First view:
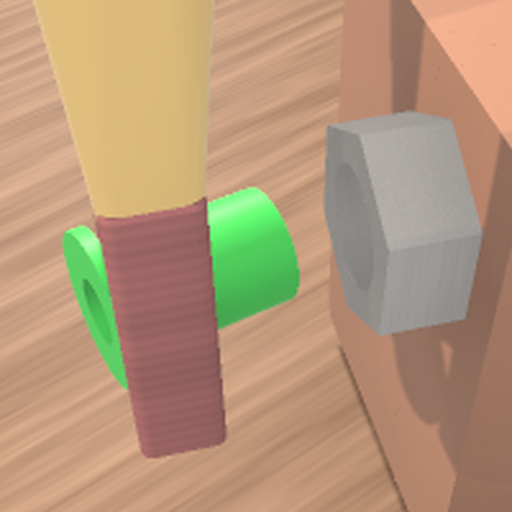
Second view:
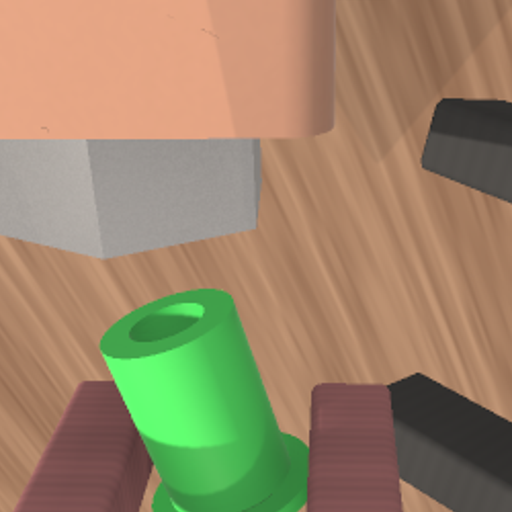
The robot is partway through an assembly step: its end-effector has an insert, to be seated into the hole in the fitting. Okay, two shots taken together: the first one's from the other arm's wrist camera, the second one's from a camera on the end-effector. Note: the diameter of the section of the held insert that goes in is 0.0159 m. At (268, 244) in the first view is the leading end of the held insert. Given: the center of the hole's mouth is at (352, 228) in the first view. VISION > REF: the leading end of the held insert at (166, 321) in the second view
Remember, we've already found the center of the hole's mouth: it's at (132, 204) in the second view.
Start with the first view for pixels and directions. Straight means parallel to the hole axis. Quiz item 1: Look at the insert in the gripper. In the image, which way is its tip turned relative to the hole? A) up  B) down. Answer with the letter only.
A
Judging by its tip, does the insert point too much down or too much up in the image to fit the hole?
up
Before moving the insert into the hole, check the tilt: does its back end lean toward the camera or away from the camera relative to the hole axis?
Toward
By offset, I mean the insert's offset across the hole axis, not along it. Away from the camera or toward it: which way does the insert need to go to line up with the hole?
away
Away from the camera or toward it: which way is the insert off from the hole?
toward
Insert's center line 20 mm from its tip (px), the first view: (132, 298)
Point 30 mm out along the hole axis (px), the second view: (160, 438)
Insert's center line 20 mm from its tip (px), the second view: (224, 462)
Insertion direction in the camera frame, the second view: [0.00, -0.83, -0.55]
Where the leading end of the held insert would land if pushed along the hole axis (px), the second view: (154, 211)
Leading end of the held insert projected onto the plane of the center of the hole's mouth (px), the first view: (359, 227)
